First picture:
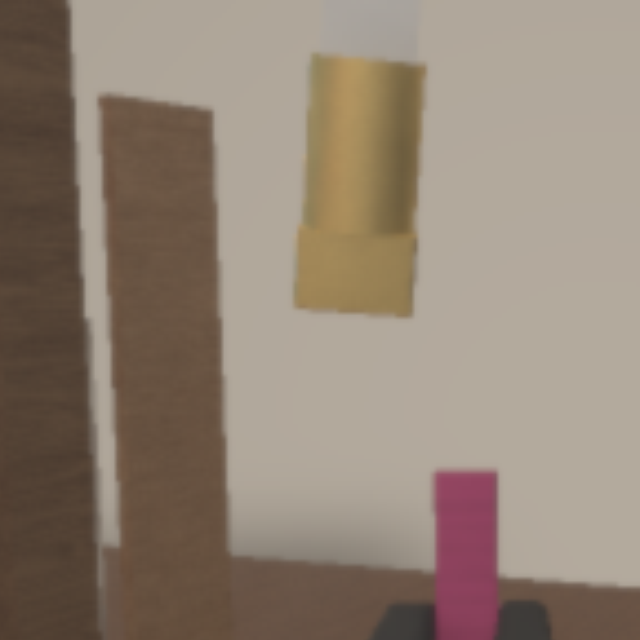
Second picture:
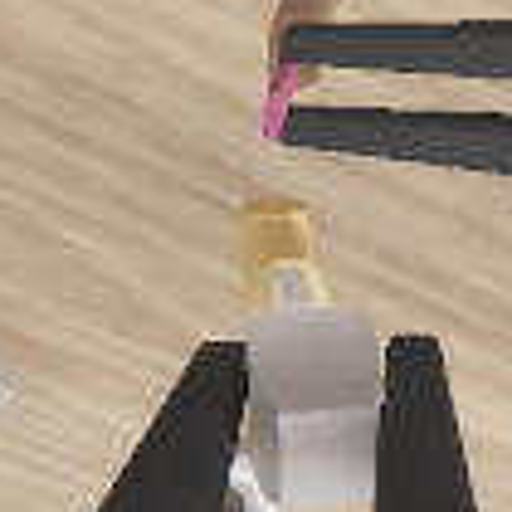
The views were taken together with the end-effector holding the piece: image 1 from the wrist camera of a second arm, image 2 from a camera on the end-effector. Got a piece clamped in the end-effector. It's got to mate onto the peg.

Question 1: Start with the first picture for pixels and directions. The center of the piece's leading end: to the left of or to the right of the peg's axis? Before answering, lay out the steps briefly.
Leading end at (354, 307), peg at (465, 471)
Gap along the axis ≈ 20.6 mm
Pushed straight on, it lands at (357, 475)
Its miss has a component of 108.4 px to the left
Scale that way ≈ 8.15 px/mm
Offset = 108.4 / 8.15 = 13.3 mm
Answer: left

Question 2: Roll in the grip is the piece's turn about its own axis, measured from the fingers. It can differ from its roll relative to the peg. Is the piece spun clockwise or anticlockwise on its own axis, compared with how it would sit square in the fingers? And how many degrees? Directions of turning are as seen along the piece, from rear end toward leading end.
clockwise, 1 deg

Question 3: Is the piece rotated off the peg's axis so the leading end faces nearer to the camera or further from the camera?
further

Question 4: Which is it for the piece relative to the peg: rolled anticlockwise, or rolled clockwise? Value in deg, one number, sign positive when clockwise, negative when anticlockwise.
-7
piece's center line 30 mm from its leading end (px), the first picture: (369, 55)
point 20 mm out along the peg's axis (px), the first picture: (463, 312)
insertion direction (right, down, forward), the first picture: [0.01, 1.00, 0.08]
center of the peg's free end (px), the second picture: (271, 115)
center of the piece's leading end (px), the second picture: (272, 244)
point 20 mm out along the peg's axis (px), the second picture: (258, 155)
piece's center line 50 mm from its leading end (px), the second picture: (304, 363)
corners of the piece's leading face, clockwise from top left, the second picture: (240, 198), (301, 195), (304, 288), (244, 292)
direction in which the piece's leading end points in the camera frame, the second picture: [-0.20, -0.21, 0.96]
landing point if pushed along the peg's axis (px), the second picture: (285, 197)

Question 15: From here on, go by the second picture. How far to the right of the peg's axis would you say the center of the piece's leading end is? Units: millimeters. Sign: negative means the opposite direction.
5.6
